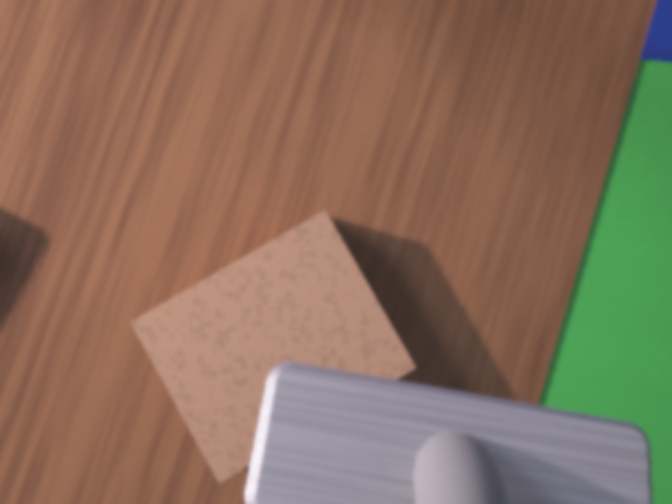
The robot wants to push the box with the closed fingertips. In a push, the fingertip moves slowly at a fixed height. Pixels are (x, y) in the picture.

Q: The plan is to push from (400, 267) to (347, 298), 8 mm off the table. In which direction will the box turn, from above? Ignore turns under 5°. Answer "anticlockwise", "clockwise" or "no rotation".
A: no rotation
